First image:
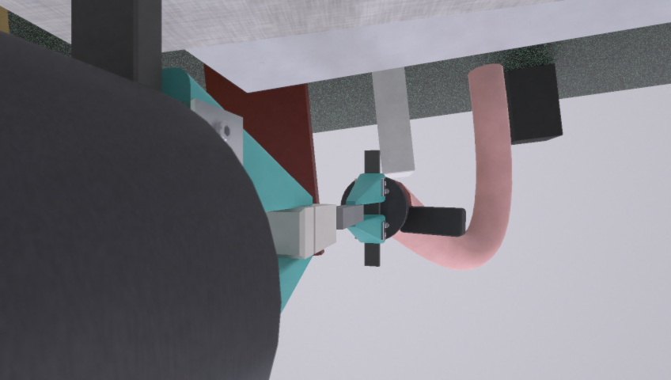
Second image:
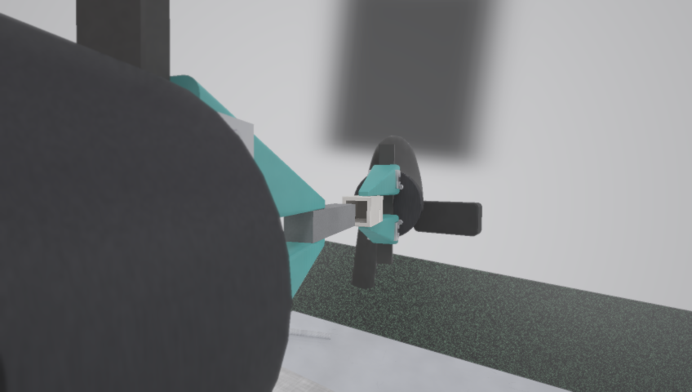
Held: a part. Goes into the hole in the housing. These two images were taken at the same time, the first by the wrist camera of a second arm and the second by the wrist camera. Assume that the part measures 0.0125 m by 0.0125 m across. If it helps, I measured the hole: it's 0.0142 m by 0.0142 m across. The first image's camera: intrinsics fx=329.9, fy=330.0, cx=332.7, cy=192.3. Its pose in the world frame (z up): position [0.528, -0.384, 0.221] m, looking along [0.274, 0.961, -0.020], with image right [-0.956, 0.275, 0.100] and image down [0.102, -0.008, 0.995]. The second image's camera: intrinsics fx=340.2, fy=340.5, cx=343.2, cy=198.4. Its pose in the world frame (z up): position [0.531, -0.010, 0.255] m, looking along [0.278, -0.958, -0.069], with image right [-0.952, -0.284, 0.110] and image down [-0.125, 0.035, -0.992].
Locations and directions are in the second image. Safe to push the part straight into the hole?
Yes. It's lined up and straight, so slide it straight in.

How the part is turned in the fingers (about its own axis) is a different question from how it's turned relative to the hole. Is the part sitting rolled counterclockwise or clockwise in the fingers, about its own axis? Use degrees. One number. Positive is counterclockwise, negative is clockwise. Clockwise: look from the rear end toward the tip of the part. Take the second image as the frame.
0

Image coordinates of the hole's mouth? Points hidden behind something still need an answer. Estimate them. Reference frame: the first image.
x=318, y=222

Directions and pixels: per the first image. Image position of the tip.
x=332, y=218

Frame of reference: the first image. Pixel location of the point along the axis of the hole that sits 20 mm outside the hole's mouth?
x=329, y=219

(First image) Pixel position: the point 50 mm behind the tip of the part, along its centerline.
x=351, y=213

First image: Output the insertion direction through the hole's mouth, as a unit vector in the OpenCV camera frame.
[-0.28, 0.00, -0.96]

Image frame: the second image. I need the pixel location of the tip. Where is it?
x=344, y=214

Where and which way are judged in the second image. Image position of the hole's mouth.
x=356, y=211

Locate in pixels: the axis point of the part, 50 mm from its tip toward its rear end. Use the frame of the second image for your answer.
x=312, y=222

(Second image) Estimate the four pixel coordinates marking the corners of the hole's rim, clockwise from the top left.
x=345, y=200, x=367, y=201, x=366, y=223, x=345, y=222

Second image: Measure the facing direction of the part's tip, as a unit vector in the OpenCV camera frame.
[0.28, -0.03, 0.96]

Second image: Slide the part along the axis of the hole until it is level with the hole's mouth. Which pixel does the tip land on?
x=356, y=211

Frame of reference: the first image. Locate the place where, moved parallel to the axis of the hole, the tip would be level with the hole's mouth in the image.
x=318, y=222

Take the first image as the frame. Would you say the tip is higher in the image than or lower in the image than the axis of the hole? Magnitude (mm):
0.0 mm

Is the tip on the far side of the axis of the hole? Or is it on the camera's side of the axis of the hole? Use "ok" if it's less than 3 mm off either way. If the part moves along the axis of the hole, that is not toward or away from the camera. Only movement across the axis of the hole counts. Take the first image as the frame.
ok
